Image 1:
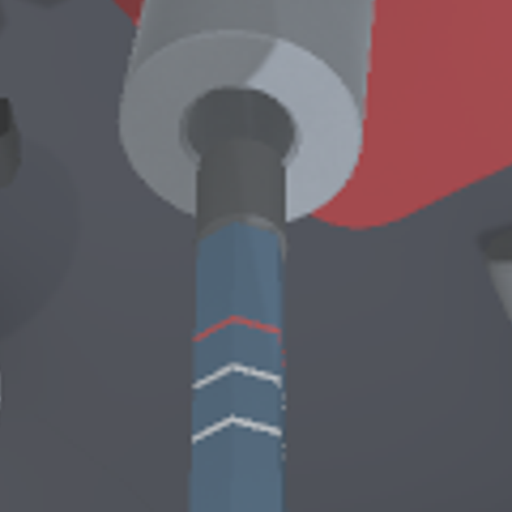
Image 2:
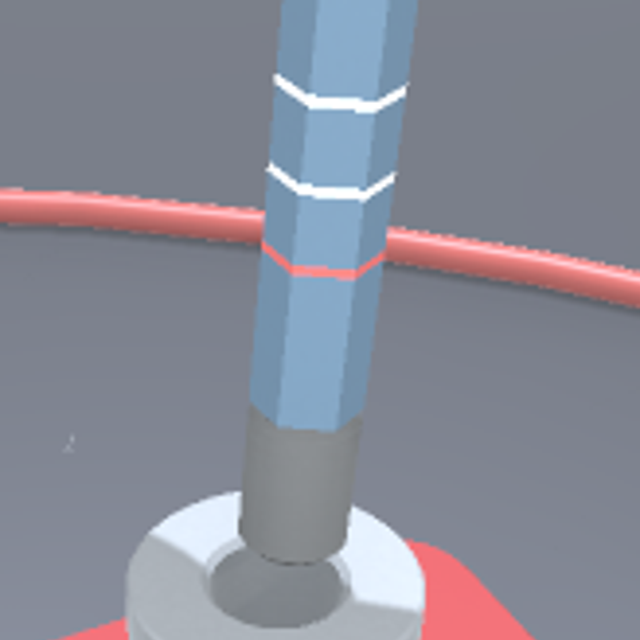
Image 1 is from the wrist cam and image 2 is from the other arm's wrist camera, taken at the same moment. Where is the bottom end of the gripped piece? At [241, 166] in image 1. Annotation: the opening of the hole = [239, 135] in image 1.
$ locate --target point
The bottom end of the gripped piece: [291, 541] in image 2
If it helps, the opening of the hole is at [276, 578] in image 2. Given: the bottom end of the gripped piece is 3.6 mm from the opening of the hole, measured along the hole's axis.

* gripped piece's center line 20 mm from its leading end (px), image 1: [240, 307]
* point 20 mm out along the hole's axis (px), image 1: [218, 267]
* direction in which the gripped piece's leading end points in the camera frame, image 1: [0.00, -0.77, 0.63]
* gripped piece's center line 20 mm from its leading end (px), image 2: [315, 321]
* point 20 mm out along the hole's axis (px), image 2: [287, 377]
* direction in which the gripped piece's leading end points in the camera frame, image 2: [-0.08, 0.79, 0.61]
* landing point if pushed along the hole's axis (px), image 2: [289, 575]
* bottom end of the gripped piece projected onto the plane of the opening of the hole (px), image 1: [245, 143]
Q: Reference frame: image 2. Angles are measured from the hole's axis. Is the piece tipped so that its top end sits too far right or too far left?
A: right
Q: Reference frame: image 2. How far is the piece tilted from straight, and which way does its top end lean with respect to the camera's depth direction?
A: 5 degrees, top end away from the camera
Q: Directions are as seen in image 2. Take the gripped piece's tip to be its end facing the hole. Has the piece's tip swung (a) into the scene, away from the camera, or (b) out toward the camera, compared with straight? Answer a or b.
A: b
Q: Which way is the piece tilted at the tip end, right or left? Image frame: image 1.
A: Left
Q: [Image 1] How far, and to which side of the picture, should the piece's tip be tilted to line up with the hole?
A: 6° to the right
